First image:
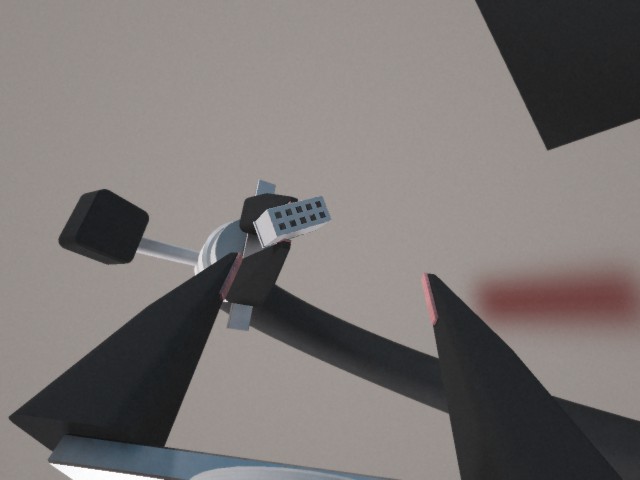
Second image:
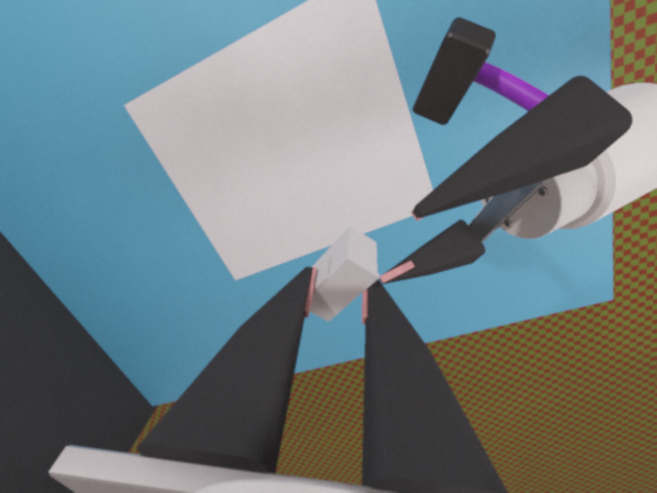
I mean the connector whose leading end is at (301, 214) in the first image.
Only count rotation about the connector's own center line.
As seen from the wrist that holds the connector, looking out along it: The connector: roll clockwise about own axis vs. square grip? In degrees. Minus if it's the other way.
31
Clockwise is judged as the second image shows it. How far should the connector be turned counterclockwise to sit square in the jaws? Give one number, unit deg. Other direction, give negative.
31
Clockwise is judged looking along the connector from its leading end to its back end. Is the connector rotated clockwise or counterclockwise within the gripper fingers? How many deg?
counterclockwise, 31 degrees
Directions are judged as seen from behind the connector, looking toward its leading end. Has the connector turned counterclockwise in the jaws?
no
